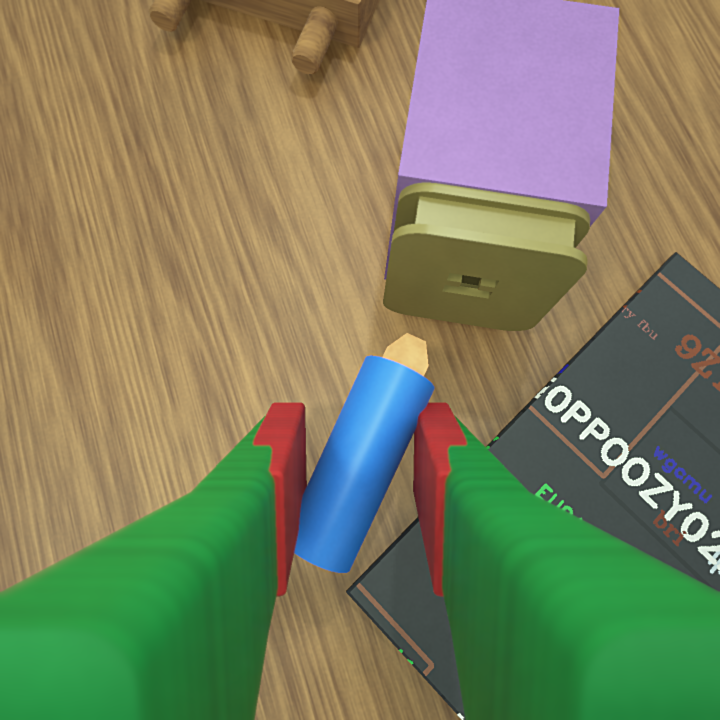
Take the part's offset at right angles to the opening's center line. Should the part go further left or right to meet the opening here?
right
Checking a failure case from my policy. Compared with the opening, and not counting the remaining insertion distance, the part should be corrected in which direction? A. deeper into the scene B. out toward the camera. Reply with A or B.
B
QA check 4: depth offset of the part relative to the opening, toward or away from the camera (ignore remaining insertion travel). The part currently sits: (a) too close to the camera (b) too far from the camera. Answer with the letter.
b
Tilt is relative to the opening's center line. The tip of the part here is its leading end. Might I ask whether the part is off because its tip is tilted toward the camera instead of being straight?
Yes
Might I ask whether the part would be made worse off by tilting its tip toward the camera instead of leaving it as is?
Yes
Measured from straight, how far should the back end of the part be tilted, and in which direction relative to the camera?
4°, toward the camera
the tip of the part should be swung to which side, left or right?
left
